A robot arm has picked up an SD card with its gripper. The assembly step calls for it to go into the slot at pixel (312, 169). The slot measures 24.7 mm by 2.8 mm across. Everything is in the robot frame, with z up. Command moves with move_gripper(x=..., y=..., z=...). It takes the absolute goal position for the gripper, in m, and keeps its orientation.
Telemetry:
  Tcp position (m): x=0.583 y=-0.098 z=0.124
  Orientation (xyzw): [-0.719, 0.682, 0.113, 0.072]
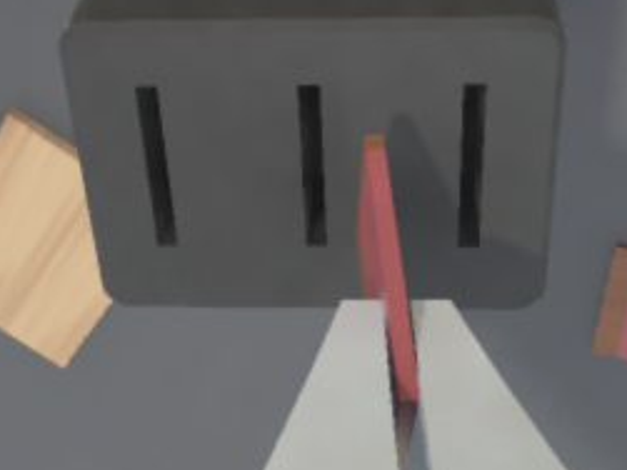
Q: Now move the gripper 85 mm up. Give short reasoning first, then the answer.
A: Now at x=0.583 y=-0.098 z=0.124
Move by x=0.000 y=0.000 z=0.085
x: 0.583 + 0.000 = 0.583
y: -0.098 + 0.000 = -0.098
z: 0.124 + 0.085 = 0.209
So: move_gripper(x=0.583, y=-0.098, z=0.209)
